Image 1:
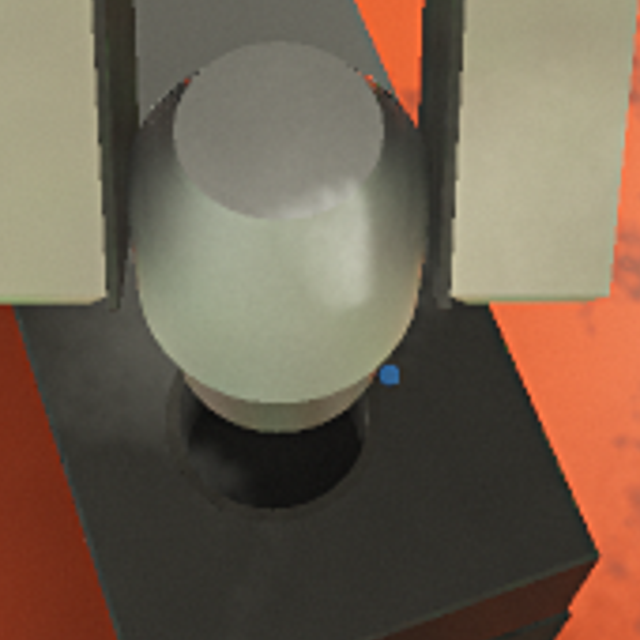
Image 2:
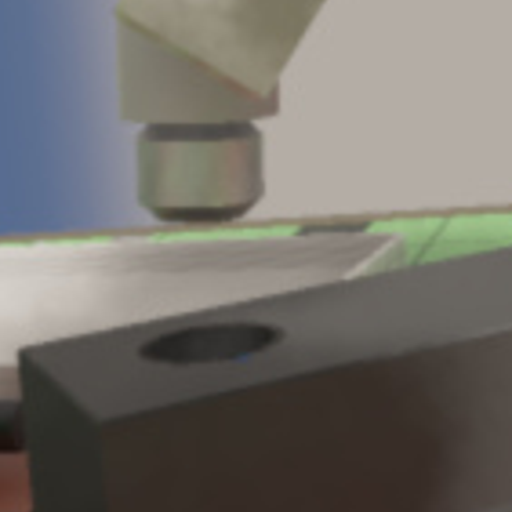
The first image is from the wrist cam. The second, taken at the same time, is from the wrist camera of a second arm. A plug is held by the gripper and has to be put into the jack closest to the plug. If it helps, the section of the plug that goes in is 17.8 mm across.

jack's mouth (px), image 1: (273, 415)
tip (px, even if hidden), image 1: (278, 348)
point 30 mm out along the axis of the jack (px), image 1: (270, 297)
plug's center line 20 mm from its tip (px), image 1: (278, 237)
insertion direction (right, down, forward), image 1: [0.01, 0.43, 0.90]
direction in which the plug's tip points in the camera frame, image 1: [0.00, 0.50, 0.86]
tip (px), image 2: (200, 216)
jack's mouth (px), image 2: (211, 342)
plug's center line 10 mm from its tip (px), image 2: (199, 144)
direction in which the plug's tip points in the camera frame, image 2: [0.02, 1.00, -0.02]
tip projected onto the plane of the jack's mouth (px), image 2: (213, 343)
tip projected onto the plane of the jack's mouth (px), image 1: (279, 413)
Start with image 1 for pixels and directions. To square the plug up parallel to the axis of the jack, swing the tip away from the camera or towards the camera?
away
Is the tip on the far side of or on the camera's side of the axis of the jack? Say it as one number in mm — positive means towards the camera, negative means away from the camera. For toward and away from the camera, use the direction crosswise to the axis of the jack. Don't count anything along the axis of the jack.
-0.3
